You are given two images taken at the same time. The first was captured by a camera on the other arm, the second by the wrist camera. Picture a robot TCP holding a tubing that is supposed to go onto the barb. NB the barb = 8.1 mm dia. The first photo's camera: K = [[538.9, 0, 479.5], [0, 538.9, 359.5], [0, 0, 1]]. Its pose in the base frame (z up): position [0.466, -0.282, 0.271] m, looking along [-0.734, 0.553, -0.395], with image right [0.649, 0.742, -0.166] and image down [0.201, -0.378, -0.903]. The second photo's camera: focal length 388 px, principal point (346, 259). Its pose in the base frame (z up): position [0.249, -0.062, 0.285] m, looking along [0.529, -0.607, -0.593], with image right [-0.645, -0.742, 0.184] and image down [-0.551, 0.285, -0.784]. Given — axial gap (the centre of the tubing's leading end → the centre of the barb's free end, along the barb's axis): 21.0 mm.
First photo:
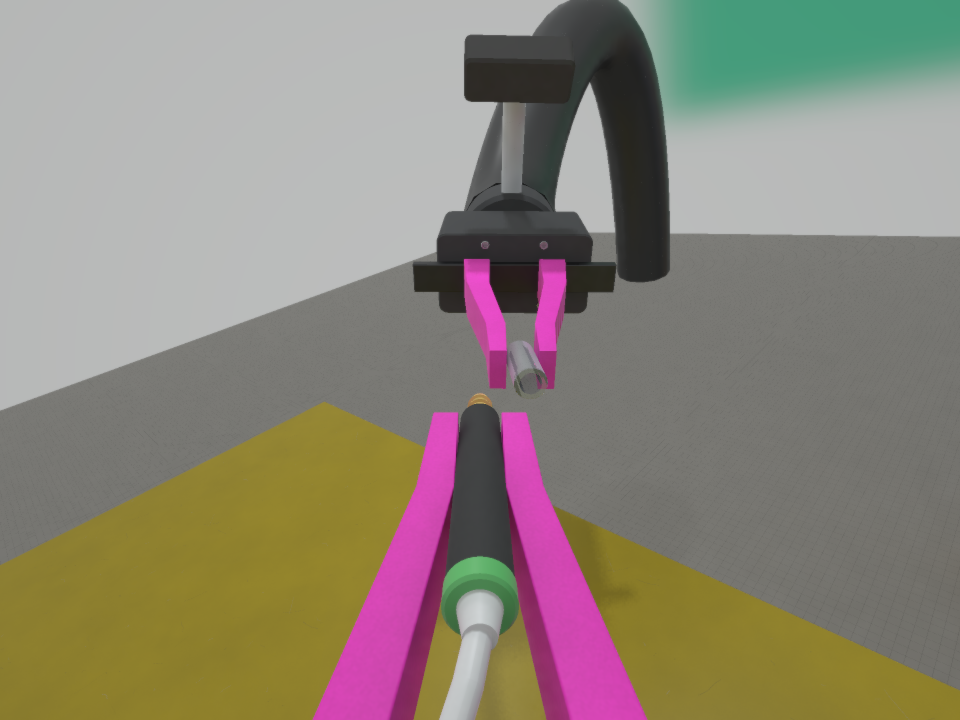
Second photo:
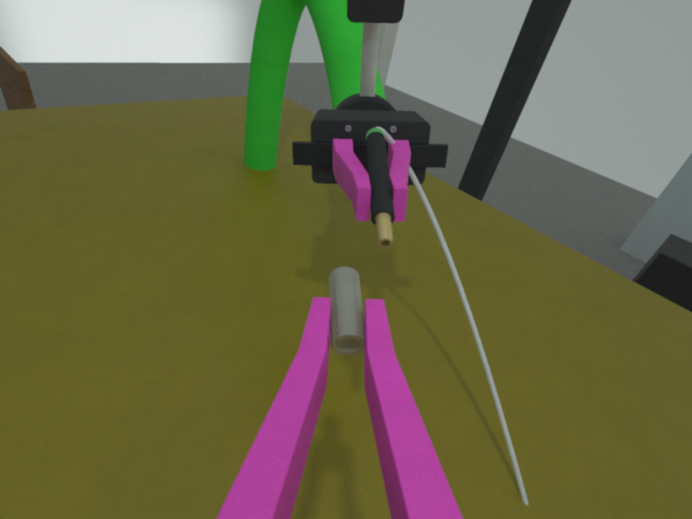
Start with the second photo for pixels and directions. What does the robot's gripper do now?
Swing the tubing's rear end 3 deg left and 4 deg to the far side, pivoting on its leading end. Move the tubing 19 mm right and 2 mm to the far side. Then slide it straight on.
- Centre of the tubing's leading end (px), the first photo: (530, 383)
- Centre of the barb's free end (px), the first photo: (480, 402)
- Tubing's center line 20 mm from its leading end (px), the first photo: (523, 366)
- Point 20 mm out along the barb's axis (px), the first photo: (480, 384)
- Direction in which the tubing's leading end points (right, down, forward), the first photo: [0.06, 0.32, -0.95]
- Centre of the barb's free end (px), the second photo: (385, 243)
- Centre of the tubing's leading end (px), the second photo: (344, 276)
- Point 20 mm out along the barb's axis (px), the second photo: (388, 275)
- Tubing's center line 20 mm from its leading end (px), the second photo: (346, 313)
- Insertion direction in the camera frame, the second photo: [0.01, -0.72, 0.69]
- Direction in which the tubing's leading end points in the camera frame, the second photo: [-0.05, -0.67, 0.74]
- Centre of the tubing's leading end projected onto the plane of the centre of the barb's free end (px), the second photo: (344, 242)
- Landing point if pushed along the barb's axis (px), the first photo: (536, 402)
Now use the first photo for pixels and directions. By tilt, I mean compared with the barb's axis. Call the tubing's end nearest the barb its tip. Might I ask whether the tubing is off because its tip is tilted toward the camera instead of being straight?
No
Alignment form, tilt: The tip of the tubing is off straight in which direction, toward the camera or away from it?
The tip is off straight by 5° away from the camera.
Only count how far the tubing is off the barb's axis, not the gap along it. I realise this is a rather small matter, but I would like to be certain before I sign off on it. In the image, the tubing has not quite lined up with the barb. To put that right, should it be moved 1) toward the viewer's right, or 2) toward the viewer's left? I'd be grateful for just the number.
2
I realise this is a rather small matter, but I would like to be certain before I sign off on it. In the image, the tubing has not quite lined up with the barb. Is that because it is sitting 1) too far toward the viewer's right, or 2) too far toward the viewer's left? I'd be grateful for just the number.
1
